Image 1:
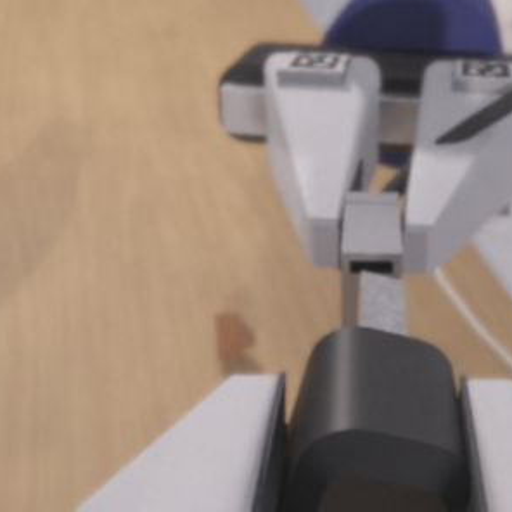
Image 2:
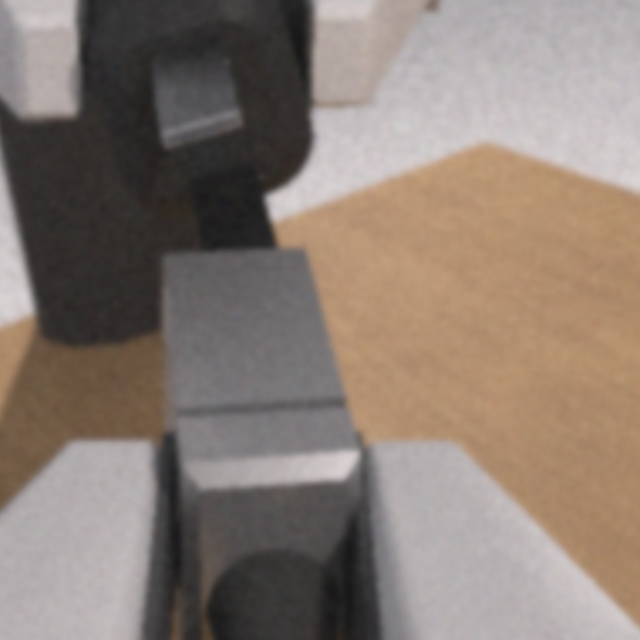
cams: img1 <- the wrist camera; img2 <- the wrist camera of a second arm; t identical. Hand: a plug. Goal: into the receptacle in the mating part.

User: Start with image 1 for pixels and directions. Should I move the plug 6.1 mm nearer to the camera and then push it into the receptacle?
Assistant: No. That move goes the wrong way. Twist the plug 15 deg anticlockwise, as seen from its rear end. Shift the plug 6.1 mm further from the camera. Then guide it straight in.

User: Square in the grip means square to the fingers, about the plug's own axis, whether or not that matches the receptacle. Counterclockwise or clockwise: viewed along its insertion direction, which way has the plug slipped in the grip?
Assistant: It has slipped clockwise in the grip.

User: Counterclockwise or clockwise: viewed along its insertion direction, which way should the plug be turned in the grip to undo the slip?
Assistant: It should be turned counterclockwise in the grip.
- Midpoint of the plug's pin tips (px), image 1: [368, 314]
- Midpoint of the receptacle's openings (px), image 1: [370, 300]
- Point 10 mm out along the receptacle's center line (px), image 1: [370, 336]
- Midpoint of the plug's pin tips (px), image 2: [223, 200]
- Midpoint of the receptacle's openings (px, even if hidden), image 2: [234, 363]
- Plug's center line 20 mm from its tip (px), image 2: [202, 99]
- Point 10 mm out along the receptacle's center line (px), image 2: [223, 290]
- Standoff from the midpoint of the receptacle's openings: 13.1 mm
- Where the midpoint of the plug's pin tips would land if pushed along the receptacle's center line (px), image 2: [238, 287]
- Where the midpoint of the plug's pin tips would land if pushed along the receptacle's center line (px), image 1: [369, 268]

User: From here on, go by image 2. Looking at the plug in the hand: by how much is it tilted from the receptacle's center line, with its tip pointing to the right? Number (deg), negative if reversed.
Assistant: 1
